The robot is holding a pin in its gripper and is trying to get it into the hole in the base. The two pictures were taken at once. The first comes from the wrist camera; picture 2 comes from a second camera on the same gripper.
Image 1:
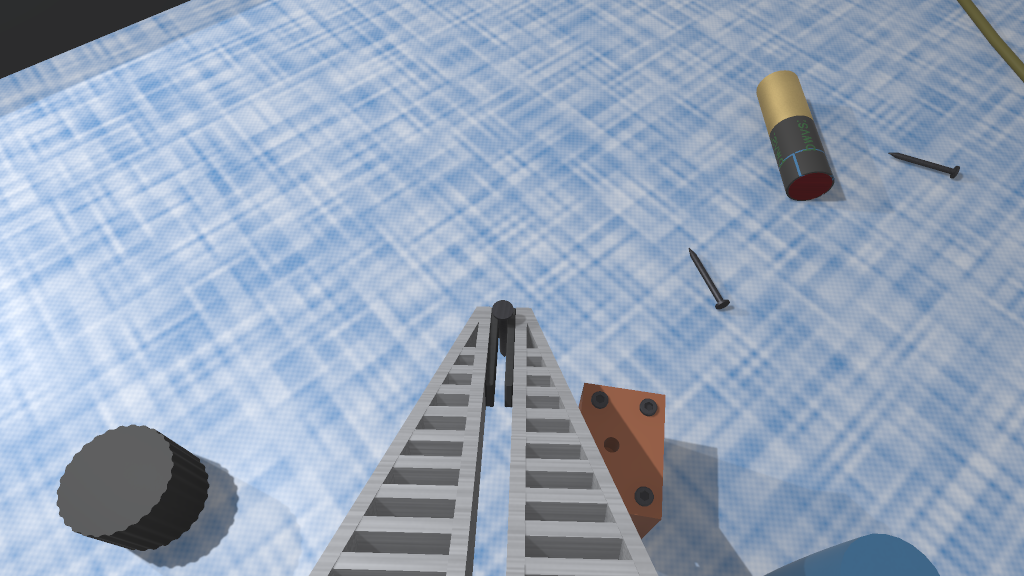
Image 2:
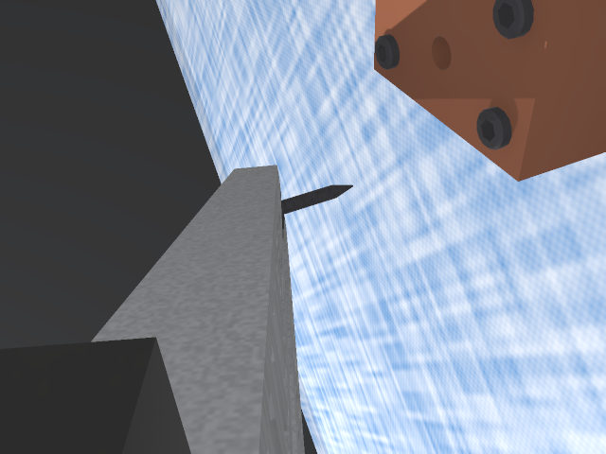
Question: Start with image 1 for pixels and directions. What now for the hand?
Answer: Shift the pin 38.4 mm right and 22.8 mm toward the camera. Then push it straight in.
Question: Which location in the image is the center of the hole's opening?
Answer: (611, 444)
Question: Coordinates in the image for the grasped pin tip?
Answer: (504, 356)
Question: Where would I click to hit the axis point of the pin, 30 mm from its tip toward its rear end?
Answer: (502, 312)
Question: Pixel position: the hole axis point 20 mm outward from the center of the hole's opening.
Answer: (621, 423)
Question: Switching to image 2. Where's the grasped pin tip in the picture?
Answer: (352, 185)
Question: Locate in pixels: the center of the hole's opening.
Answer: (441, 53)
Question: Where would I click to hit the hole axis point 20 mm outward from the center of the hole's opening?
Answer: (316, 84)
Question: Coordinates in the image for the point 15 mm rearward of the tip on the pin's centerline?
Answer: (286, 206)
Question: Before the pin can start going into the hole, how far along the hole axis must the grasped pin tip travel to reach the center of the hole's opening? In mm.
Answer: 1.9 mm
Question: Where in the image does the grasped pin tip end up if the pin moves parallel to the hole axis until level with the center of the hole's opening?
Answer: (360, 183)
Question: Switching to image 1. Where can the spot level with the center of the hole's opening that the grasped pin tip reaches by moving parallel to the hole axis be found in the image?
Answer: (504, 359)
